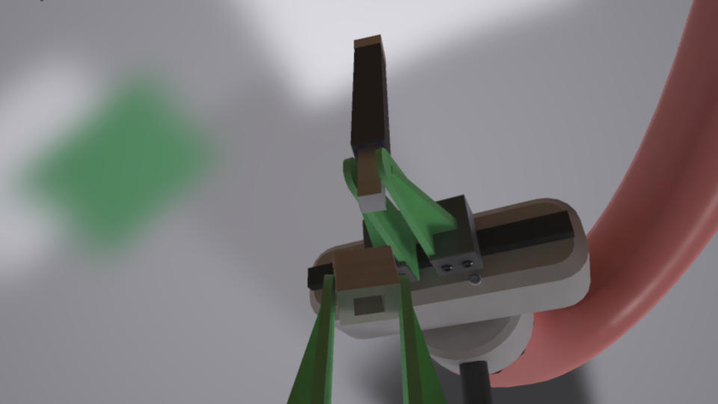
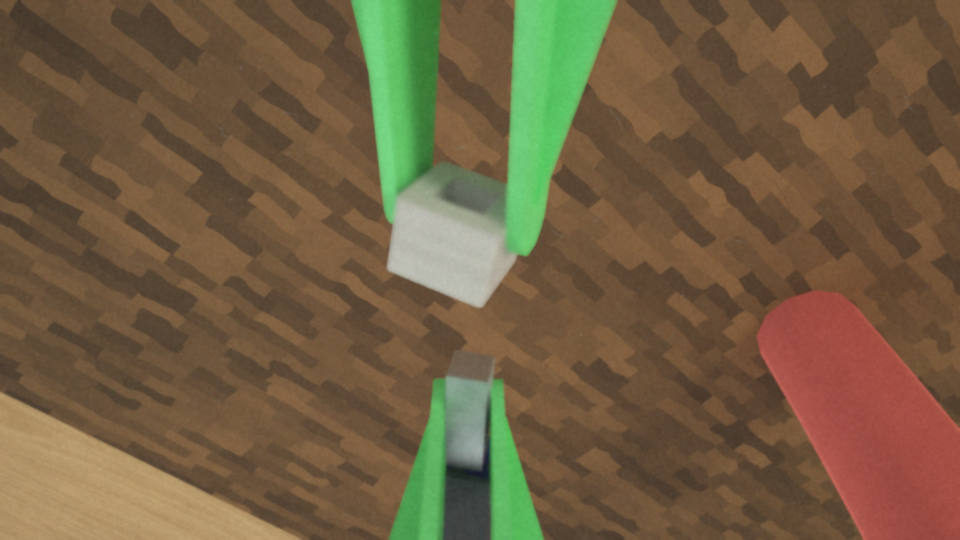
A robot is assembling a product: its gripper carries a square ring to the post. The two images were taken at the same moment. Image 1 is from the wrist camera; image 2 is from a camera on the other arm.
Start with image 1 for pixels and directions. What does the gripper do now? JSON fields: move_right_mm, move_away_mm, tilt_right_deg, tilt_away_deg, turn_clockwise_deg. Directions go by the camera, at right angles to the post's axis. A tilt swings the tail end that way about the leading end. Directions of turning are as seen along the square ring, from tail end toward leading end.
{"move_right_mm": 2.8, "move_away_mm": -2.7, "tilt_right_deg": -9, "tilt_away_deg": 1, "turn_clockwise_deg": -12}

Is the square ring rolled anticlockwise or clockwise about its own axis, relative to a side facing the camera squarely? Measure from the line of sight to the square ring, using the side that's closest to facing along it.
clockwise

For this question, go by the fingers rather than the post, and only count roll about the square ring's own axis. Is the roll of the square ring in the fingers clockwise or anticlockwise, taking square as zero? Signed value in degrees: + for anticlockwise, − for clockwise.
0
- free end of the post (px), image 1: (371, 203)
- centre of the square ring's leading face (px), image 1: (362, 266)
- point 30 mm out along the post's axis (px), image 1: (372, 287)
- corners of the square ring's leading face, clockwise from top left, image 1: (331, 251), (391, 244), (390, 280), (335, 287)
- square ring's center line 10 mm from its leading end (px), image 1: (367, 297)
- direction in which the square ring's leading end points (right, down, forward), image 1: [-0.13, -0.69, 0.71]
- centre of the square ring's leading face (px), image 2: (453, 265)
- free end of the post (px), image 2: (470, 365)
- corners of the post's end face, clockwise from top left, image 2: (454, 349), (494, 355), (488, 382), (446, 376)
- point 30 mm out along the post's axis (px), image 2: (478, 213)
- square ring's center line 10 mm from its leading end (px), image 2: (465, 210)
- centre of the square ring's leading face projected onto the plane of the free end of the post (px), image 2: (450, 370)
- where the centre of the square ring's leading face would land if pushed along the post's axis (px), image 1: (362, 209)

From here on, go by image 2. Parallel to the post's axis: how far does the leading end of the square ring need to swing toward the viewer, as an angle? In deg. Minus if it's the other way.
2

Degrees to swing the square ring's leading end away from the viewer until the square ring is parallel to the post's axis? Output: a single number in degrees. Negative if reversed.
-2
